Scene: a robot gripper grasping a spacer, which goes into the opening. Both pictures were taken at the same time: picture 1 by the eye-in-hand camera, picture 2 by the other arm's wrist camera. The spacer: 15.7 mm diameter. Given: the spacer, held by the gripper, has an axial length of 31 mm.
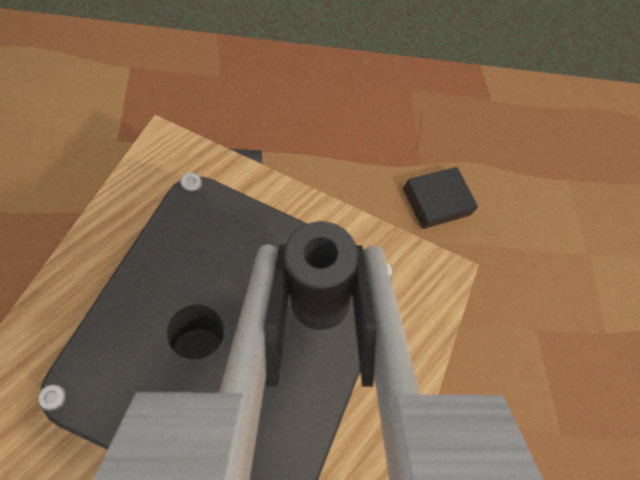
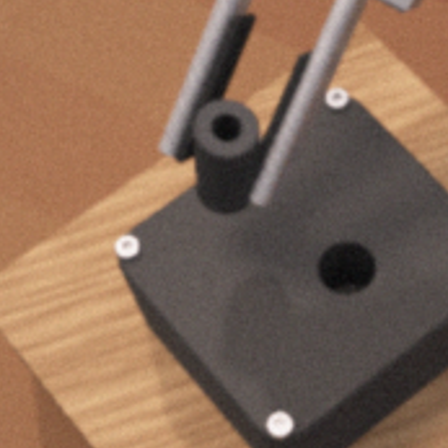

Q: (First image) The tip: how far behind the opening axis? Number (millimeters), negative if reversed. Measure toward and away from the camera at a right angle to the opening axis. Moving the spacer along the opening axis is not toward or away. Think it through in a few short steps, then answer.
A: The first image: tip at (320, 301), opening at (195, 331)
The second image: tip at (225, 186), opening at (346, 267)
Let g be the gap along the axis, d the offset away from the first image's camera, and s the offset to the right in the first image
s ≈ 31.8 mm
In the first image it looks 2.8 mm out along the axis: 0.27 g + 0.9 d - 0.35 s = 2.8
In the second image it looks 23.7 mm out along the axis: 0.46 g - 0.67 d + 0.59 s = 23.7
Solving: g = 23.2 mm, d = 8.5 mm
=> 8.5
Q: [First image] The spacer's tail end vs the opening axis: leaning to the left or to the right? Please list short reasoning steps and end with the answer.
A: Tip at (320, 301)
30 mm back along its center line: (320, 255)
If it were straight, that would be at (344, 257)
The difference has a component of 23.1 px to the left
At about 4.62 px/mm, that's 23.1 / 4.62 = 5.0 mm
Its tail end leans asin(5.0 / 30) = 10° that way, so its tip points to the right
=> Left
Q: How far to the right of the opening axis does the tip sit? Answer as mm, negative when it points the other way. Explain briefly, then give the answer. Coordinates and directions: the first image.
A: Tip at (320, 301), opening at (195, 331)
Gap along the axis ≈ 23.2 mm
Pushed straight in, it lands at (307, 325)
Its miss has a component of 107.9 px to the right
Scale that way ≈ 3.39 px/mm
Offset = 107.9 / 3.39 = 31.8 mm
=> 31.8
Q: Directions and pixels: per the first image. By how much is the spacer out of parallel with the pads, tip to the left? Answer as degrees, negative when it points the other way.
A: 0
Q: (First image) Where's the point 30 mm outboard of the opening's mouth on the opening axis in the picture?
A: (191, 298)
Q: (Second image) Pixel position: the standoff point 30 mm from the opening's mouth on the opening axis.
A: (341, 213)
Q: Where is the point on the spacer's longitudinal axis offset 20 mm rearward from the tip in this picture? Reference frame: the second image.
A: (226, 150)
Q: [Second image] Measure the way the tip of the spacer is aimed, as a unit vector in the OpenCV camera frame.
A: [-0.14, 0.26, 0.96]
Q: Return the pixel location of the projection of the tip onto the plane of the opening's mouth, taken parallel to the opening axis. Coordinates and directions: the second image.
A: (237, 230)
